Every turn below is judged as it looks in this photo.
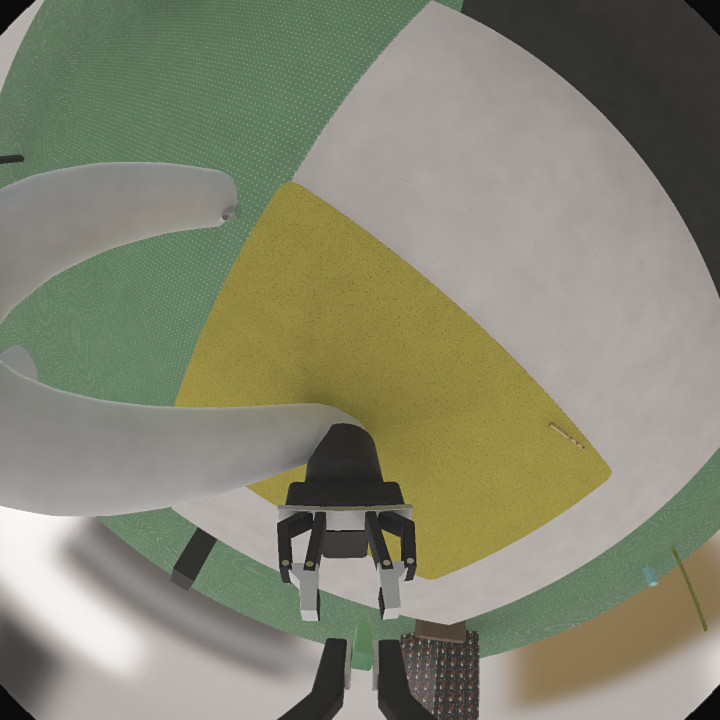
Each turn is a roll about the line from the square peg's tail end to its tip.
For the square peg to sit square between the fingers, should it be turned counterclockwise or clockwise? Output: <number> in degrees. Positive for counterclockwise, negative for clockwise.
9
